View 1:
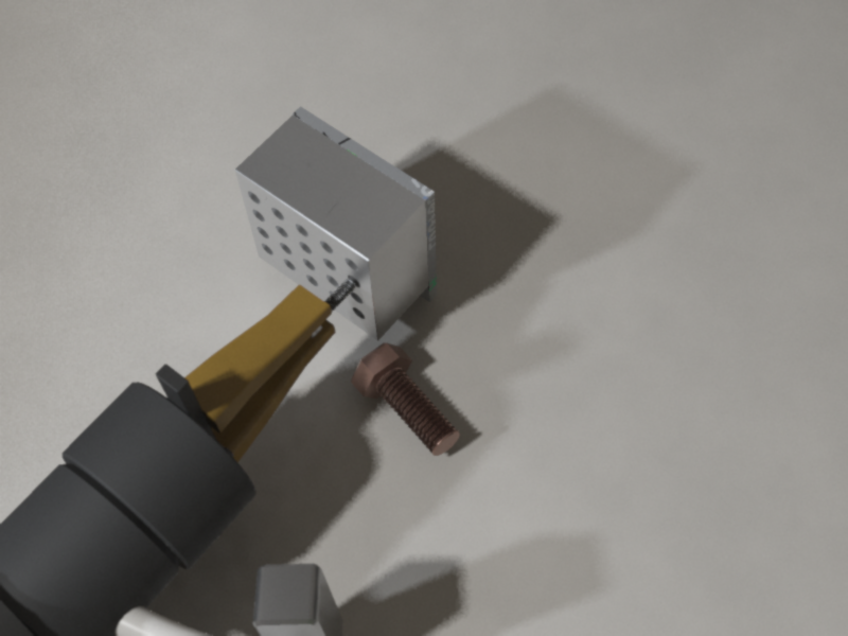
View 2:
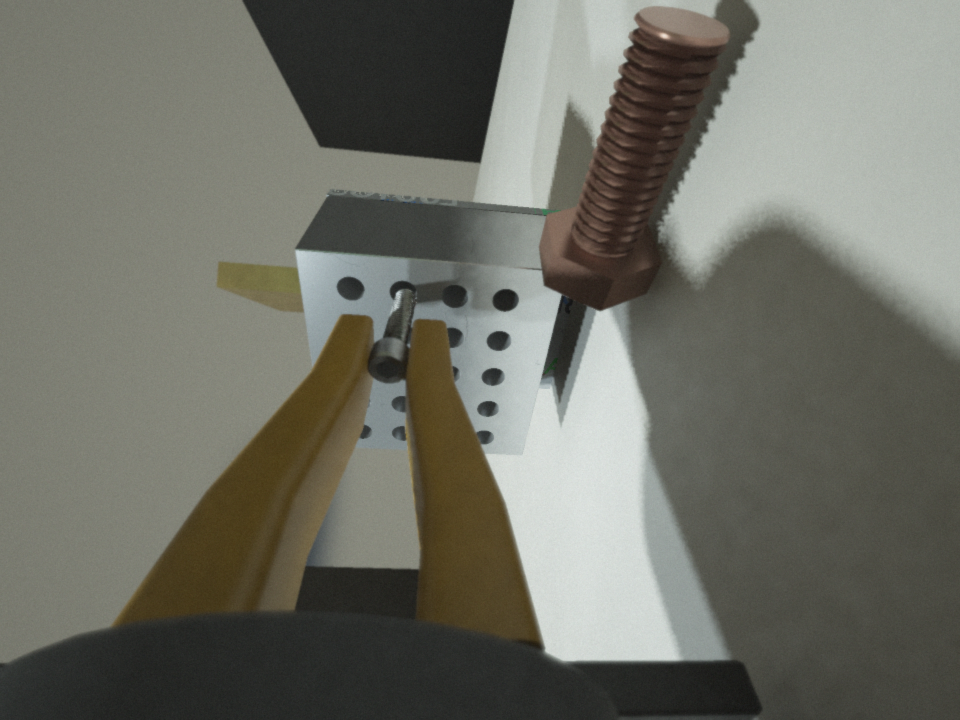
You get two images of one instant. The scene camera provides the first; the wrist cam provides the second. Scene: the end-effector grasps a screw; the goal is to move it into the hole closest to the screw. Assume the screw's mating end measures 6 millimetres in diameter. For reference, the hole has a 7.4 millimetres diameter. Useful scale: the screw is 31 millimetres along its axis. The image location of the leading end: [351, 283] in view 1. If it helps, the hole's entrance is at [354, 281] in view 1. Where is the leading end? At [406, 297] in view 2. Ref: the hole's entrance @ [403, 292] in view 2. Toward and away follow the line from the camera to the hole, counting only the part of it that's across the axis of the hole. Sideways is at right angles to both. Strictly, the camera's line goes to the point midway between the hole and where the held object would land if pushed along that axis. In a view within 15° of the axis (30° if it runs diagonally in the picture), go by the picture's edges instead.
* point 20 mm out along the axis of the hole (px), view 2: [395, 335]

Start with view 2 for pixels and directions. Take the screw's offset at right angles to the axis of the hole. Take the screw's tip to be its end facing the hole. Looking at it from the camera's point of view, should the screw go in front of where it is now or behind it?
front
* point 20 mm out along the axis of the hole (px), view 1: [324, 313]
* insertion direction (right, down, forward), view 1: [0.62, -0.69, 0.37]

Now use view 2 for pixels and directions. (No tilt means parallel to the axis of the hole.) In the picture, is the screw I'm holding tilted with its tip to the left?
No

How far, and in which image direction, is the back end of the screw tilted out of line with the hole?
2° to the left
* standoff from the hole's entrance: 1 mm
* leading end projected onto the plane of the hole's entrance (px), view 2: [406, 295]
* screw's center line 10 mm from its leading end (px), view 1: [335, 298]
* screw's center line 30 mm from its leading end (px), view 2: [387, 368]
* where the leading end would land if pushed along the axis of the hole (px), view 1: [352, 281]

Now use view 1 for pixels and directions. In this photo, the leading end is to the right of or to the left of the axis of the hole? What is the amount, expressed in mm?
0 mm
